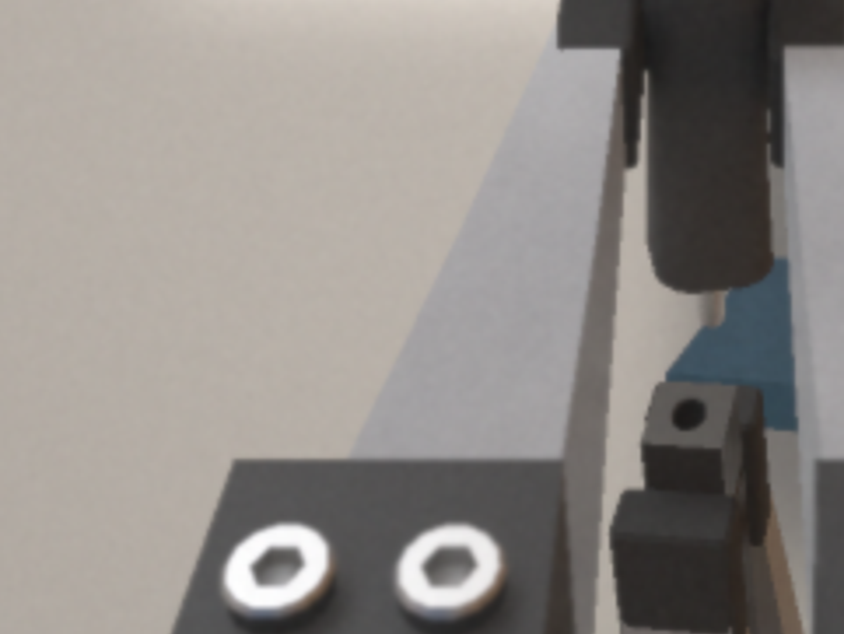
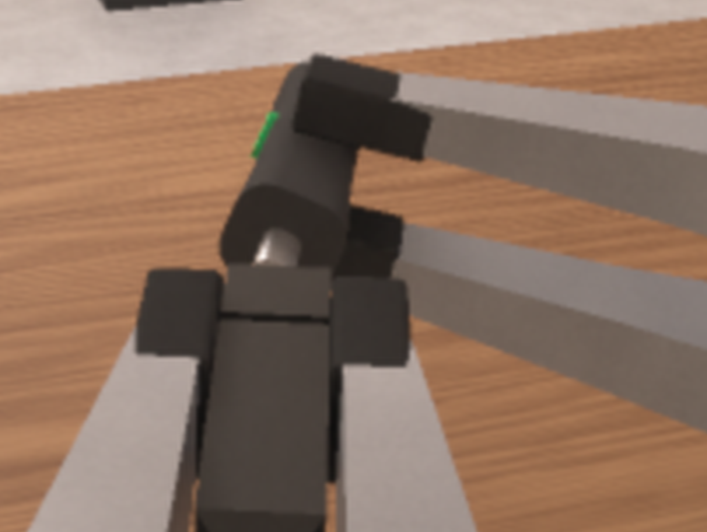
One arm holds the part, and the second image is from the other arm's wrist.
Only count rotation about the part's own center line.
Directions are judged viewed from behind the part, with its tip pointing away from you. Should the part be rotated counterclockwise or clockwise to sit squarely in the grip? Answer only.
Clockwise
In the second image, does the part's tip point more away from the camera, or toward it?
Toward
